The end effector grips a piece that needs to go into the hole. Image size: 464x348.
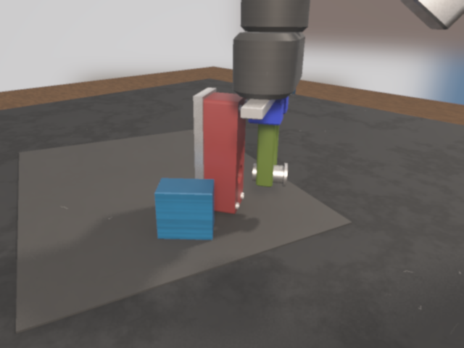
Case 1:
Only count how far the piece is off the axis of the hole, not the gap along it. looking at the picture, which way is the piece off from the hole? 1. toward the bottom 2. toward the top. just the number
2
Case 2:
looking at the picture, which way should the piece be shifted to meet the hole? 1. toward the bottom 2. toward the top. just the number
1
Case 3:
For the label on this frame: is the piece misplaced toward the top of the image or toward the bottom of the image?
Top
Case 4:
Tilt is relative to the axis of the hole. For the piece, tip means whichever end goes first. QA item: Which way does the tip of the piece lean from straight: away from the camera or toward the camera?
The tip leans 7.6° toward the camera.
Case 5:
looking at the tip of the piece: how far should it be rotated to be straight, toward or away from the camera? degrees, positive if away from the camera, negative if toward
+7.6°
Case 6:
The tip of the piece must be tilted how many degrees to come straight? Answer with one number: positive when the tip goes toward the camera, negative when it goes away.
-7.6°
